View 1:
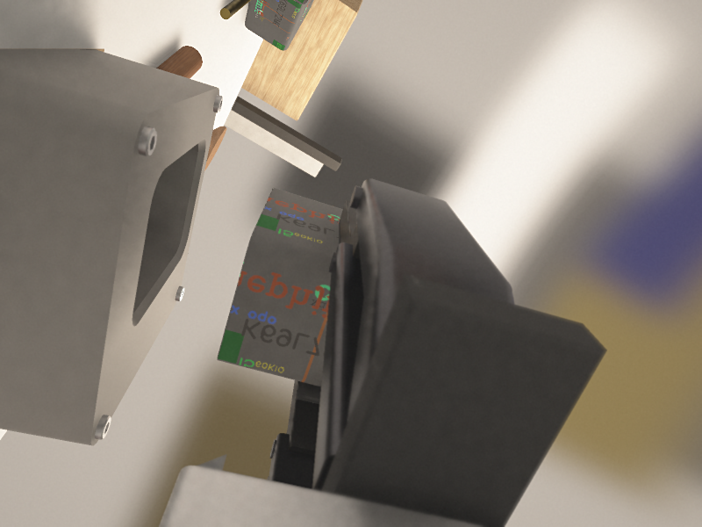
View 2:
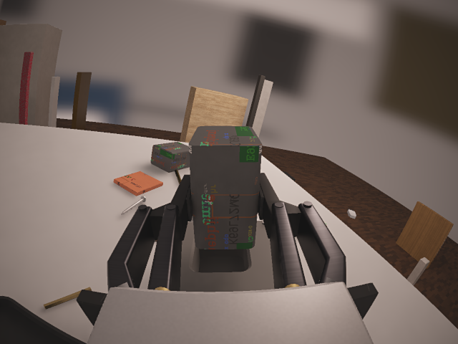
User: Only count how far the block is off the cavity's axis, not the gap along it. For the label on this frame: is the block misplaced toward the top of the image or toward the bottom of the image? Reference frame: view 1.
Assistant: Bottom

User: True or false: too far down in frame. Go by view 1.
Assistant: True

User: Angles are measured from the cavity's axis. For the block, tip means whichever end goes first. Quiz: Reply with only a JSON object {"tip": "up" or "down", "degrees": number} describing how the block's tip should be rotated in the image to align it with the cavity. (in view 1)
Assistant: {"tip": "down", "degrees": 2}

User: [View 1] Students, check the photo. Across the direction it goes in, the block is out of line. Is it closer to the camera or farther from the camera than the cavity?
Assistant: Closer

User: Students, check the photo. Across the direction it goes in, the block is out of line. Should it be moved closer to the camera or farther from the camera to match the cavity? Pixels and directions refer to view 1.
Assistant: Farther
